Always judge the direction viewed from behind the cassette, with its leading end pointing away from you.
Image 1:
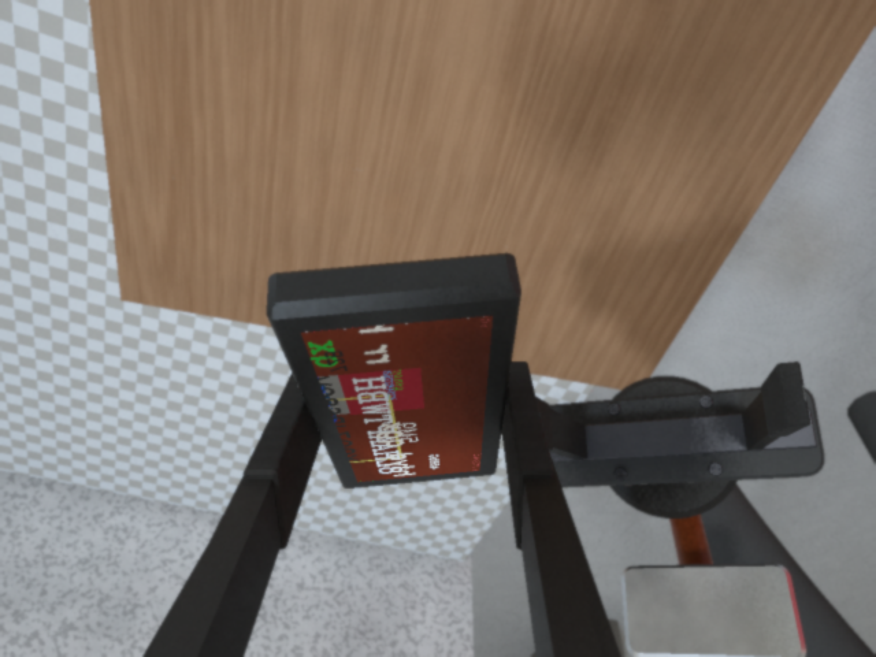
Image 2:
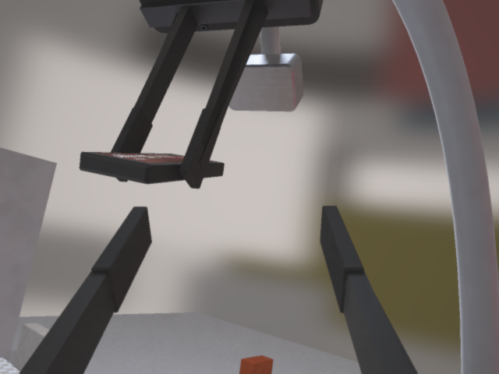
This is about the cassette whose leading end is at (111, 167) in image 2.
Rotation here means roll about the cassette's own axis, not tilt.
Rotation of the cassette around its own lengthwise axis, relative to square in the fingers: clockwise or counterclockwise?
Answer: Counterclockwise
